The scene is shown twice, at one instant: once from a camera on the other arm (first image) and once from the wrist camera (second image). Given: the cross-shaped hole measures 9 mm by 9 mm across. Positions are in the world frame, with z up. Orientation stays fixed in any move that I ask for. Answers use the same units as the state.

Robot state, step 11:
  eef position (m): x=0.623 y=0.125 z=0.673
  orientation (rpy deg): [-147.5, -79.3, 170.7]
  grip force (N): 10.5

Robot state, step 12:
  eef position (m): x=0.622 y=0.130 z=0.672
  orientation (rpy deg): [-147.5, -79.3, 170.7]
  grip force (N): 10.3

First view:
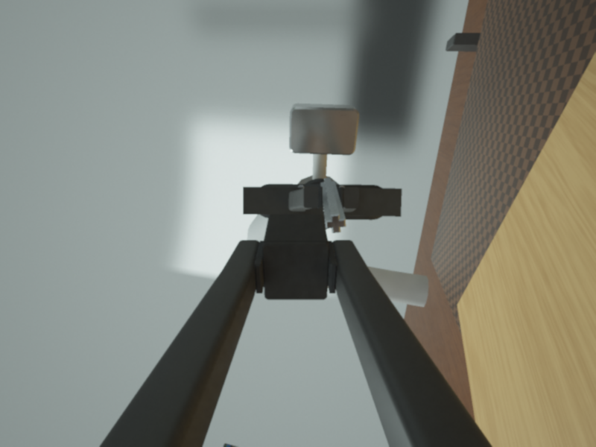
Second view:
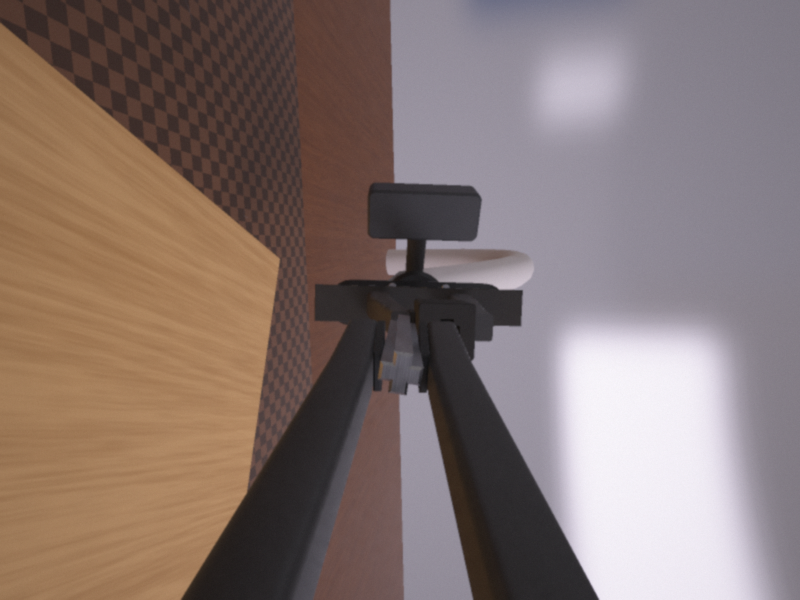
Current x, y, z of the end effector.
x=0.622 y=0.130 z=0.672
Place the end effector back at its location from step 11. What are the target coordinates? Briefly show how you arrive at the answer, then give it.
Now at x=0.622 y=0.130 z=0.672
Move by x=0.001 y=-0.005 z=0.001
x: 0.622 + 0.001 = 0.623
y: 0.130 - 0.005 = 0.125
z: 0.672 + 0.001 = 0.673
Final answer: x=0.623 y=0.125 z=0.673
